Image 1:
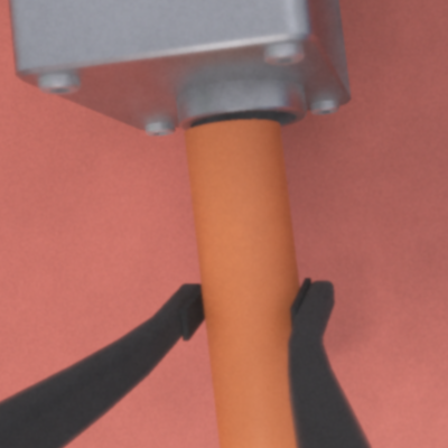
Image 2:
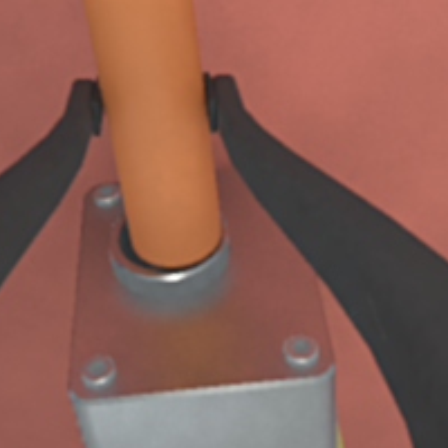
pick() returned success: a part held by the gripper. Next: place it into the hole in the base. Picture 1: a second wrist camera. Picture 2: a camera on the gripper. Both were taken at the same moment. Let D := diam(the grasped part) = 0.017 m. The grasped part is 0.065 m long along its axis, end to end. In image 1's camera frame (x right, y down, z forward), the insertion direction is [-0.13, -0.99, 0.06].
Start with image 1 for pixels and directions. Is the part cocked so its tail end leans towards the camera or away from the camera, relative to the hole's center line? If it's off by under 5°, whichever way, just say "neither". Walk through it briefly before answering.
Tip at (232, 129)
50 mm back along its center line: (265, 407)
If it were straight, that would be at (264, 407)
The difference has a component of 0.0 px towards the camera
At about 0.9 px/mm, that's 0.0 / 0.9 = 0.0 mm
Its tail end leans asin(0.0 / 50) = 0° that way
=> neither
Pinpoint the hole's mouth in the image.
(244, 122)
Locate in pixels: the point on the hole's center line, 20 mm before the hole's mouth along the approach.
(256, 230)
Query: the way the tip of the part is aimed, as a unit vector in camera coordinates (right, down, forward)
[-0.13, -0.99, 0.06]
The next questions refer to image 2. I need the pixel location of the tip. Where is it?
(176, 233)
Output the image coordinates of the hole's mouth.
(167, 233)
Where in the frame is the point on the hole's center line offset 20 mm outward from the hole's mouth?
(153, 152)
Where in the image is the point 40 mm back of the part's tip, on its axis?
(147, 54)
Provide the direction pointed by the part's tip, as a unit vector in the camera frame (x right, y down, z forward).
[0.12, 0.82, 0.55]
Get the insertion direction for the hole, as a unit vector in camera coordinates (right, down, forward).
[0.12, 0.82, 0.55]
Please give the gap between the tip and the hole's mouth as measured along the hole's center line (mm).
1.3 mm
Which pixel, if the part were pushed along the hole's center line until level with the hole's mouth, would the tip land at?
(177, 238)
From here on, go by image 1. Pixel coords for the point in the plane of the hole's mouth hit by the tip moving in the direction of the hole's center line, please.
(231, 122)
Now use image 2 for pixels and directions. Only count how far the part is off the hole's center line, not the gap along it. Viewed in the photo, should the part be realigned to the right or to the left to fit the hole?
Left
